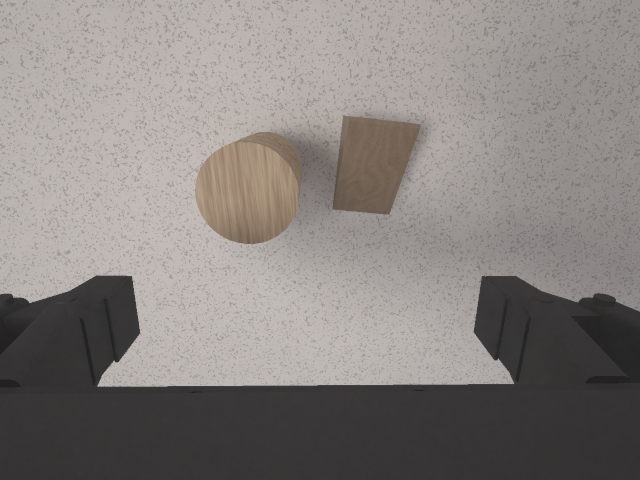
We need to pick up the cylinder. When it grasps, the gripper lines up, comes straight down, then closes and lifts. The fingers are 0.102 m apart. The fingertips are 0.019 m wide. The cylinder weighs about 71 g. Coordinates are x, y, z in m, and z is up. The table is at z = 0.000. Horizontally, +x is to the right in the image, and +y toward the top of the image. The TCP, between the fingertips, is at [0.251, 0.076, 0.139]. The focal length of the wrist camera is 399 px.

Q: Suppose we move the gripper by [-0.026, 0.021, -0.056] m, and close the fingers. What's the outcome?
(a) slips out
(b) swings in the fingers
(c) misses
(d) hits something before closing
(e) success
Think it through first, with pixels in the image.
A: Open fingertips: [121, 197] and [367, 198]
Their height above the table: 0.082 m
Way in: clear.
Between the pads: nothing. They close 0.003 m short of it.
Answer: c

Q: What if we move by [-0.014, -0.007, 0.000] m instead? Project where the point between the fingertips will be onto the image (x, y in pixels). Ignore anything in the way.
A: [263, 325]

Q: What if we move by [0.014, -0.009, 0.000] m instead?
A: [354, 329]
